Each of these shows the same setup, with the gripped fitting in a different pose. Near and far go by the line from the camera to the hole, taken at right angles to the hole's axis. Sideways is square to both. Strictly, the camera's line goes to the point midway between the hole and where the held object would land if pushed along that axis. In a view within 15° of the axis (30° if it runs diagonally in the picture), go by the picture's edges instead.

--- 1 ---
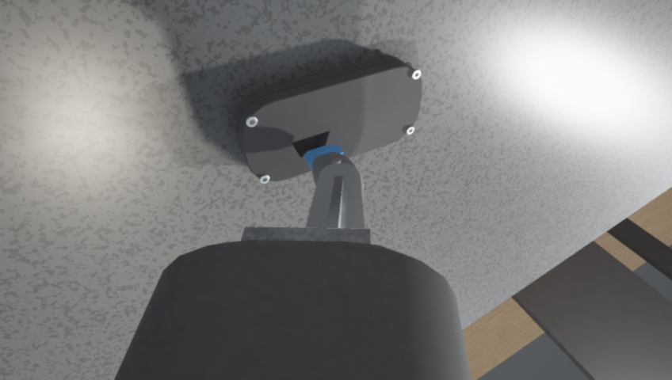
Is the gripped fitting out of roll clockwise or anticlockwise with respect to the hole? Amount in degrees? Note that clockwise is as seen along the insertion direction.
0.0°
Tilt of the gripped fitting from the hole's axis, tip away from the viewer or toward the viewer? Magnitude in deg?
0.0°
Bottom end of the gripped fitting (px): x=317, y=152

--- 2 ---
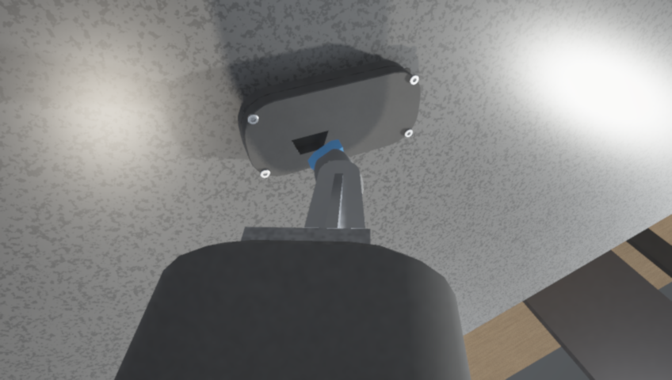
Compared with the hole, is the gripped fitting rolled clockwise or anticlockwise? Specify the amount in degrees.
28.1° anticlockwise
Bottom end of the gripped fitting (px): x=324, y=149

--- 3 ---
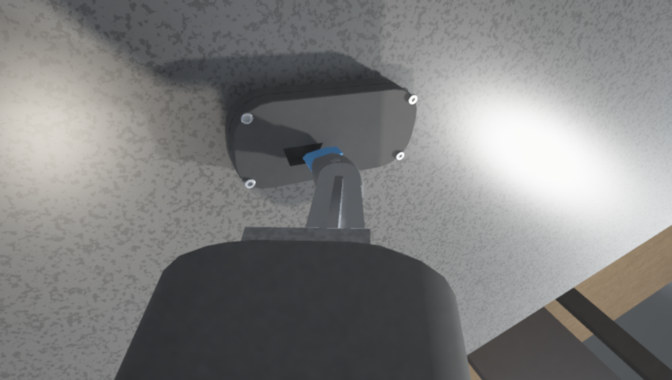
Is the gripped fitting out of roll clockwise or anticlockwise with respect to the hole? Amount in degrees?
9.9° anticlockwise
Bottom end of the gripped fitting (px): x=316, y=154

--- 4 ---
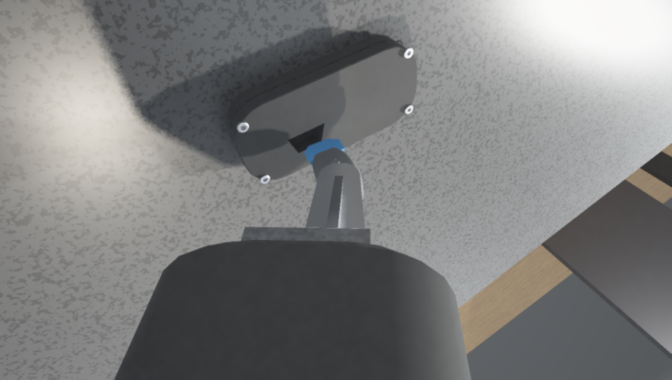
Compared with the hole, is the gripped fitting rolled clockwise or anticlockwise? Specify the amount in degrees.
0.7° clockwise
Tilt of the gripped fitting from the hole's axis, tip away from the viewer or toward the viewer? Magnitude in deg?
2.6° toward
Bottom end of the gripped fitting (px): x=319, y=145

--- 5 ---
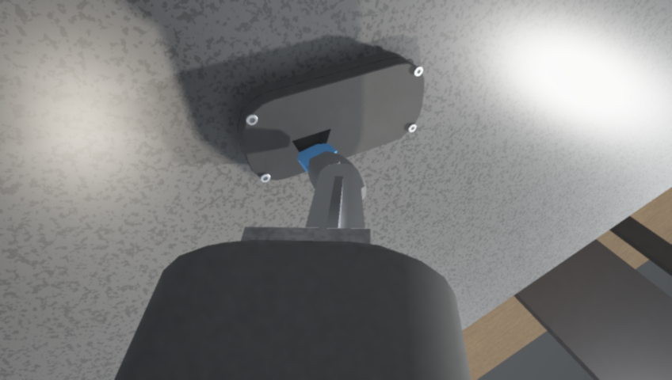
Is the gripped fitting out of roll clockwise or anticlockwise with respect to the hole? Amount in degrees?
0.3° clockwise
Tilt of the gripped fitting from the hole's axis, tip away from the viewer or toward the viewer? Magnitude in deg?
9.5° toward
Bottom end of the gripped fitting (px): x=307, y=152

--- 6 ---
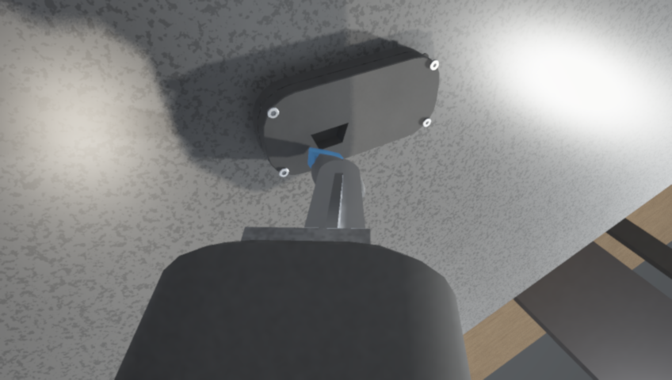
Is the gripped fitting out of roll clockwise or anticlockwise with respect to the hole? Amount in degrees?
30.0° clockwise
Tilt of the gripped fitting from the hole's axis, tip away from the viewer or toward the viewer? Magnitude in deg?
0.3° toward
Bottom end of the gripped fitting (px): x=317, y=153

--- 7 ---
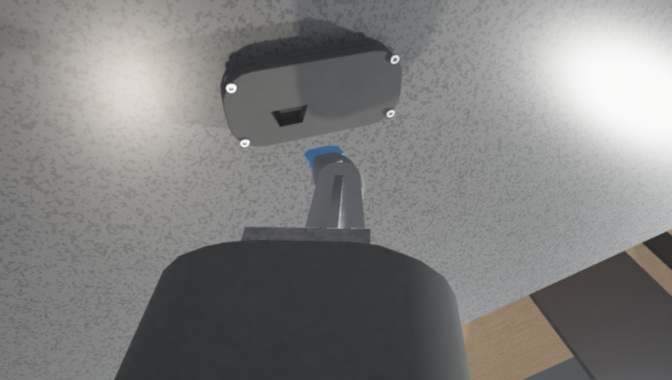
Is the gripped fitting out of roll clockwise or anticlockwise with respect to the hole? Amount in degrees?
5.9° clockwise
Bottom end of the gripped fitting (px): x=316, y=151

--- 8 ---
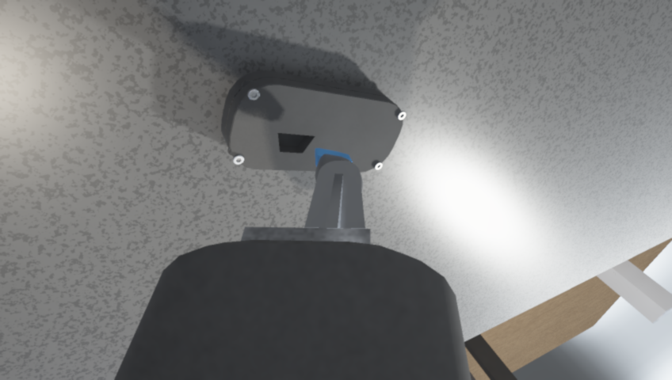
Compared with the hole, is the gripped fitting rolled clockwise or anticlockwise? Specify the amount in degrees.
0.4° clockwise
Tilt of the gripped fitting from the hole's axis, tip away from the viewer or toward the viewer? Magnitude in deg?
9.0° away
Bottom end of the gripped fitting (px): x=326, y=153
